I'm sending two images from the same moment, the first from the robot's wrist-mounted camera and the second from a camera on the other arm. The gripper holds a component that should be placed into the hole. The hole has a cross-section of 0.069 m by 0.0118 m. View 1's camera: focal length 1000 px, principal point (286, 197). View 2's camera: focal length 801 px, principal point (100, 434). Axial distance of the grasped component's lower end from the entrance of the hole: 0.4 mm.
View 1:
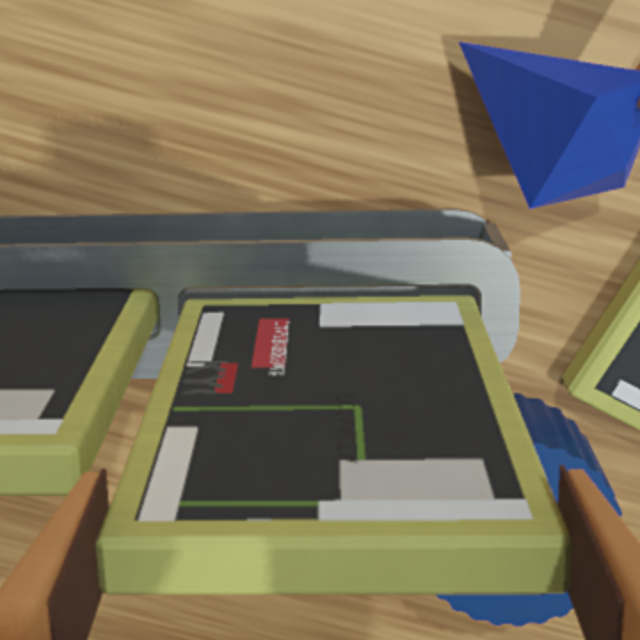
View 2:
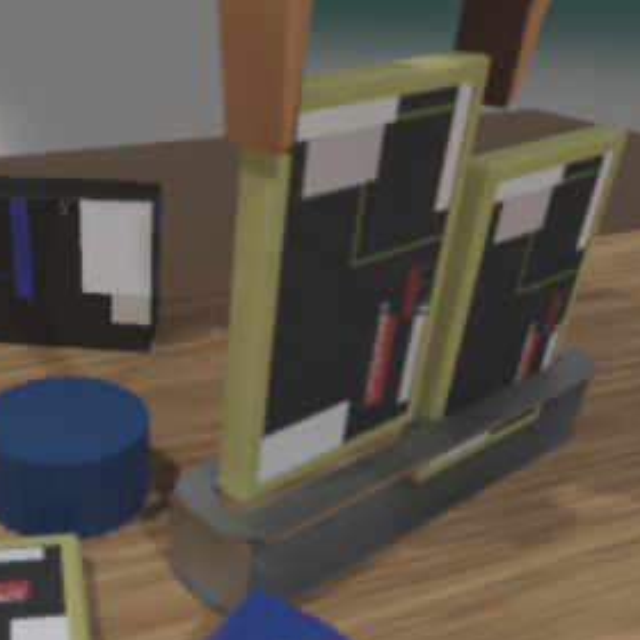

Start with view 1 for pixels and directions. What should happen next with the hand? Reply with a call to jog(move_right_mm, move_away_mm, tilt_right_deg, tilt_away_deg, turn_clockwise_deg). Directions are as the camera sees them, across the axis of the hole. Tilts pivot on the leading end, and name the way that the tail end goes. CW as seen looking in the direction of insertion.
jog(0.0, -0.6, 0, 0, 0)
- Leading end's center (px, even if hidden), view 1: (328, 315)
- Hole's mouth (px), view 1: (328, 312)
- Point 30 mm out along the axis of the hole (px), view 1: (328, 366)
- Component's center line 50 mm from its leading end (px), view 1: (330, 416)
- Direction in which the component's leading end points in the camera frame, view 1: [0.04, -0.26, 0.97]
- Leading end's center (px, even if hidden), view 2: (320, 454)
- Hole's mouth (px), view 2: (322, 456)
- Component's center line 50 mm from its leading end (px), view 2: (346, 278)
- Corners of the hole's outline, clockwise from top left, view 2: (210, 490), (387, 409), (421, 426), (243, 513)
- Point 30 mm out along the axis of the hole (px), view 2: (337, 356)
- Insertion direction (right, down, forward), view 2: [0.02, 0.85, 0.53]
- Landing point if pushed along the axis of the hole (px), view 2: (320, 455)
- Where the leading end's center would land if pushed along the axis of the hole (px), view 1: (328, 314)
